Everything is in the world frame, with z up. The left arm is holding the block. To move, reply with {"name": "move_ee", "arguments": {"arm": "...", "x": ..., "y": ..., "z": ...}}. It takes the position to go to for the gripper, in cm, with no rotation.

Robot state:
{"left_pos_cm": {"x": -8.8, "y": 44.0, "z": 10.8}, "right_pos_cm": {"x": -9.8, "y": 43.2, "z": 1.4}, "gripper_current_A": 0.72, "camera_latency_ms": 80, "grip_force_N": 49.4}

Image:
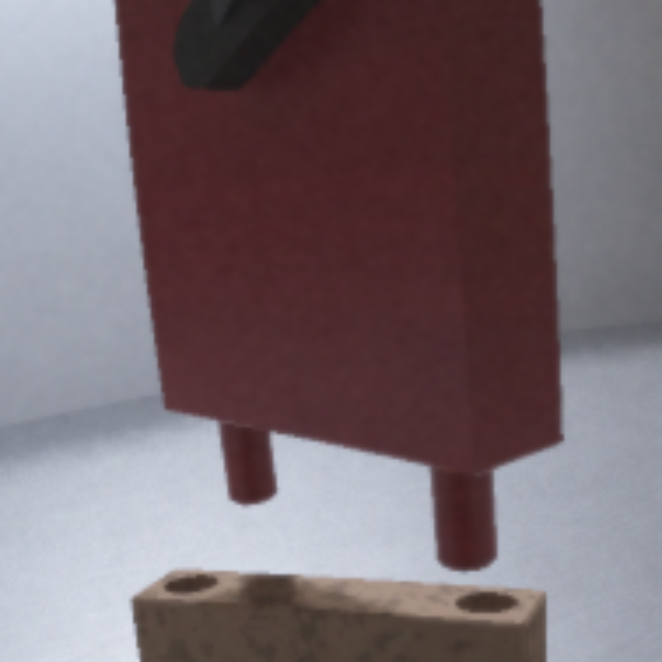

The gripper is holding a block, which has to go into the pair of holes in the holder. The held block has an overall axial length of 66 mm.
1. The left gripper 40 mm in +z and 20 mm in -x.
{"name": "move_ee", "arguments": {"arm": "left", "x": -10.8, "y": 44.0, "z": 14.8}}
